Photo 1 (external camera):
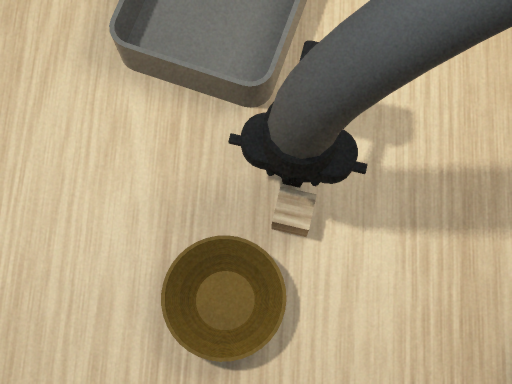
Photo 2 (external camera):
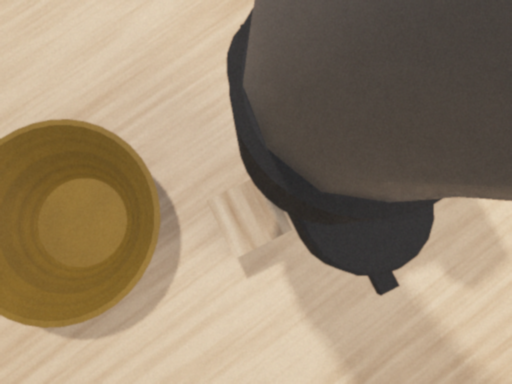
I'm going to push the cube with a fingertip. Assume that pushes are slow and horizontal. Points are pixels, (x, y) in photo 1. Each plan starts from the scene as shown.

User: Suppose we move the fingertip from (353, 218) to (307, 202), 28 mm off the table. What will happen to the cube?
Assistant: It slides, and turns counterclockwise by about 15° (seen from above).

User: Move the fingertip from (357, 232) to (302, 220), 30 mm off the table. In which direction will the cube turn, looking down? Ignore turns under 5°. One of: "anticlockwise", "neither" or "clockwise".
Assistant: clockwise

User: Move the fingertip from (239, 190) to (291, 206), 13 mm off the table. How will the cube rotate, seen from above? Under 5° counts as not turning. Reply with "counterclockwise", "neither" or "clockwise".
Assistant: clockwise

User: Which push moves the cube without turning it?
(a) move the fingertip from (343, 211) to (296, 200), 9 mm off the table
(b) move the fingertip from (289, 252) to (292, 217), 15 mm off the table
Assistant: (b)
